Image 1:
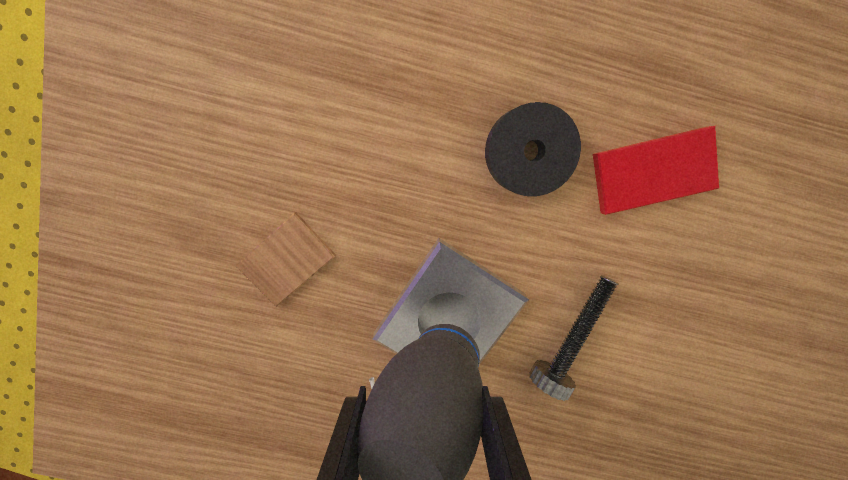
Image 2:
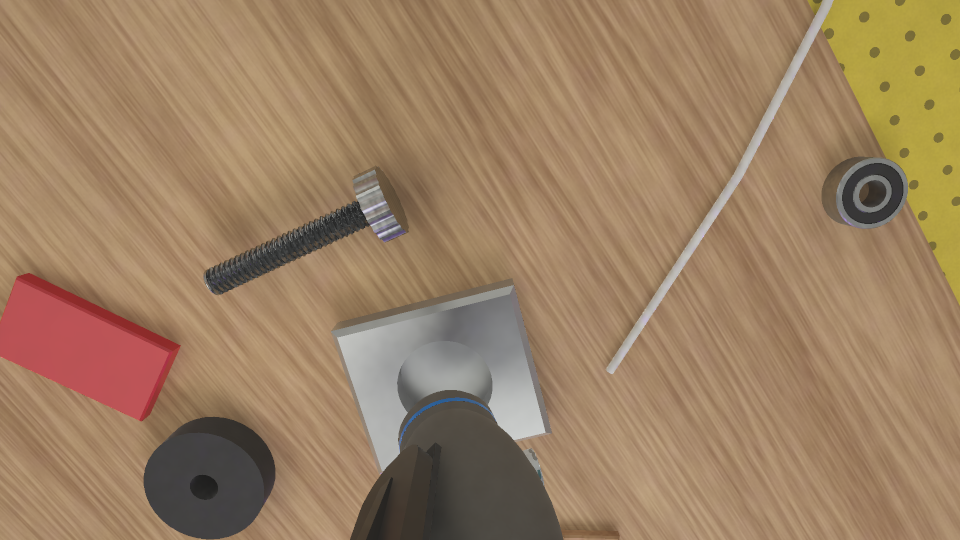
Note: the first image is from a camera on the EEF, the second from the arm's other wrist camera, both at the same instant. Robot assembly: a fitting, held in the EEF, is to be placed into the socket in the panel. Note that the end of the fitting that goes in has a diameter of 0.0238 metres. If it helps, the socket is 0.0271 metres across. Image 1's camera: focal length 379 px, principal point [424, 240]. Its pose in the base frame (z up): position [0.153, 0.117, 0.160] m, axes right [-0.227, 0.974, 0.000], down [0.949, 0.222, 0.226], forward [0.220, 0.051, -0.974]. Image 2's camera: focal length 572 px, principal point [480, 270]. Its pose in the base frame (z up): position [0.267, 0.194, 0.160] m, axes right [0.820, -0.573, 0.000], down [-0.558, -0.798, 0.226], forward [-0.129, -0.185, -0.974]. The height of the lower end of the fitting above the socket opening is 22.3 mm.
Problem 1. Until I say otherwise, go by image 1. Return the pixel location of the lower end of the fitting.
[448, 349]
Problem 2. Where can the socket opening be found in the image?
[449, 322]
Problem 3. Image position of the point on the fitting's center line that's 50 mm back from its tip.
[408, 457]
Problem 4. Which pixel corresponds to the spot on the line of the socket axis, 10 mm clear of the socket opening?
[451, 333]
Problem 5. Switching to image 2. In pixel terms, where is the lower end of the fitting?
[445, 427]
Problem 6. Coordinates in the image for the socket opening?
[444, 386]
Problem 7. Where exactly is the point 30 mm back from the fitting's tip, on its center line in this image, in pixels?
[472, 518]
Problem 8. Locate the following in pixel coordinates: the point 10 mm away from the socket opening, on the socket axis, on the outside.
[442, 401]
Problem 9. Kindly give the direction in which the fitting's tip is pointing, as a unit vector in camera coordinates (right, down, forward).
[-0.23, -0.35, 0.91]
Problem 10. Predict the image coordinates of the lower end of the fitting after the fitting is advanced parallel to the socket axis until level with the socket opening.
[450, 388]
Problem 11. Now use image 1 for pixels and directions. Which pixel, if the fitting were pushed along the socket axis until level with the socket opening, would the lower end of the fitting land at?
[445, 323]
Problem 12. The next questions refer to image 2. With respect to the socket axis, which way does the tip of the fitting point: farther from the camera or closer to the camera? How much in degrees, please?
Closer, 6°
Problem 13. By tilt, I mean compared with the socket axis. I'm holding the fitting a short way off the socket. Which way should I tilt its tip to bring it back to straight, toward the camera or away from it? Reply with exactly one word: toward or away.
away
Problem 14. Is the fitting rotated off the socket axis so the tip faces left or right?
Left
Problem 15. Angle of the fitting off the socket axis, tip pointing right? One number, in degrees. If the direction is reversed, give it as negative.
-14
